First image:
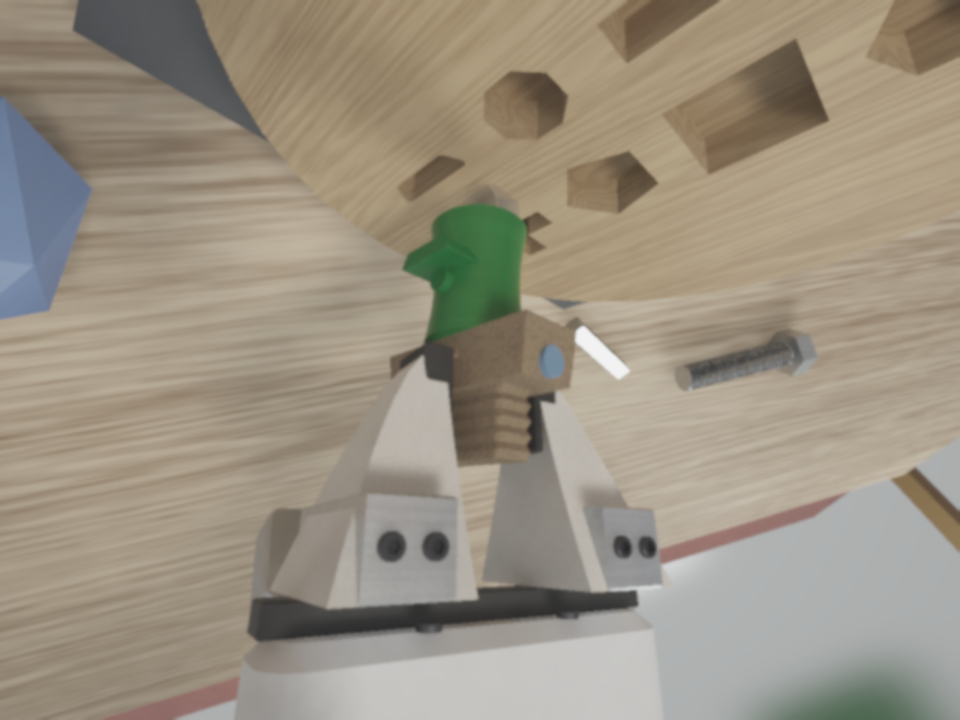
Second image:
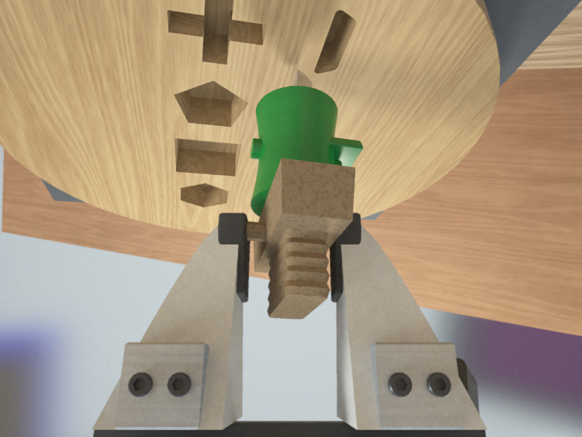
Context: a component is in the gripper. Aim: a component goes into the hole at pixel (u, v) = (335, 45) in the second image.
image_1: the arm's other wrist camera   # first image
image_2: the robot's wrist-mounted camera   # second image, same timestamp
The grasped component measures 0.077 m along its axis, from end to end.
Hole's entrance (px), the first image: [427, 178]
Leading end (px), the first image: [479, 192]
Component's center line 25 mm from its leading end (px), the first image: [477, 269]
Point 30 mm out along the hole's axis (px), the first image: [417, 266]
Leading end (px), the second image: [296, 81]
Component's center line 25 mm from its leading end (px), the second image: [296, 143]
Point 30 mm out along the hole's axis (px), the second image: [342, 121]
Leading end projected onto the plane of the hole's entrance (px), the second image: [296, 69]
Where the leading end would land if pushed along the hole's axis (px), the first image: [481, 176]

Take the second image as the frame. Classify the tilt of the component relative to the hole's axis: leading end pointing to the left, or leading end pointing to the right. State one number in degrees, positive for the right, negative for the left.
+2

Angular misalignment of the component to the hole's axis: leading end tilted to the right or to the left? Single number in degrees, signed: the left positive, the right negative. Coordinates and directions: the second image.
-2

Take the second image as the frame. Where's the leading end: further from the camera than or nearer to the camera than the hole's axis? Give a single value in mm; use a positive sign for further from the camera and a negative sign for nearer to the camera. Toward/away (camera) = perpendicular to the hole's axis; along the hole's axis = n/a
+9

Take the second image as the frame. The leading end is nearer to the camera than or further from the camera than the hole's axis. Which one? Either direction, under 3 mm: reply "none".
Further

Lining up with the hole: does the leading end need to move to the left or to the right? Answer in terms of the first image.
Left

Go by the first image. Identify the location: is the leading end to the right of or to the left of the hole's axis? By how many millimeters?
16 mm right
